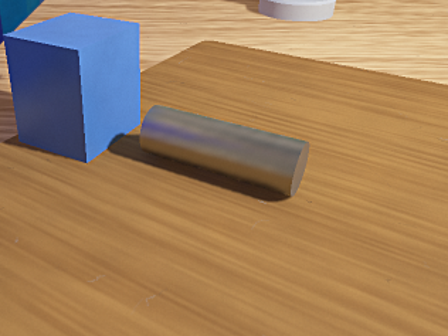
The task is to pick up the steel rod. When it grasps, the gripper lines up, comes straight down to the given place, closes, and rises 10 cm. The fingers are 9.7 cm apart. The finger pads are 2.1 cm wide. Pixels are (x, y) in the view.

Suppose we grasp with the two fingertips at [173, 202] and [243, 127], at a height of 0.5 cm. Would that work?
Yes
